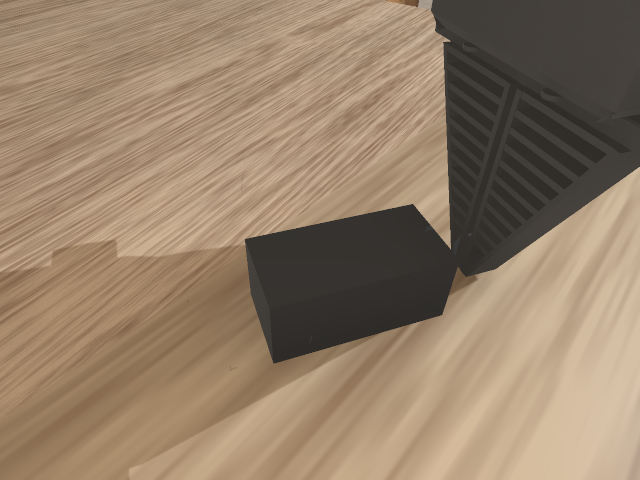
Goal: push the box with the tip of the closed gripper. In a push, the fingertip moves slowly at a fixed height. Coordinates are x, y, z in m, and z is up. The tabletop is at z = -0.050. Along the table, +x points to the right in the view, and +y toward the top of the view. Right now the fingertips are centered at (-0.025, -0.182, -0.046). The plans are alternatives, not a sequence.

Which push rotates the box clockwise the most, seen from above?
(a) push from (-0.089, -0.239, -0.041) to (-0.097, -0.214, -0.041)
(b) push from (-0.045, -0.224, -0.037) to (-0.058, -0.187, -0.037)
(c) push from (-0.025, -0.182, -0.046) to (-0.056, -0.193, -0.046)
(a)

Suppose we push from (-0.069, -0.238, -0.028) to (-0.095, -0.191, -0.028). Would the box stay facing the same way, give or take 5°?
No

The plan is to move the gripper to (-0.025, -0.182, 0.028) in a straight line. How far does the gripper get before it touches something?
All the way

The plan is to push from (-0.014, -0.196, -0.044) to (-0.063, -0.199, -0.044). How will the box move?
It slides along with almost no turn.

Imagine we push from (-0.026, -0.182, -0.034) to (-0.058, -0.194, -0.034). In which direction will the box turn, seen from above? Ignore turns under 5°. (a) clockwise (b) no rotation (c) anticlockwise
b

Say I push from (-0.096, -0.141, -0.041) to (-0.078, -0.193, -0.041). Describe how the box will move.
It slides along with almost no turn.
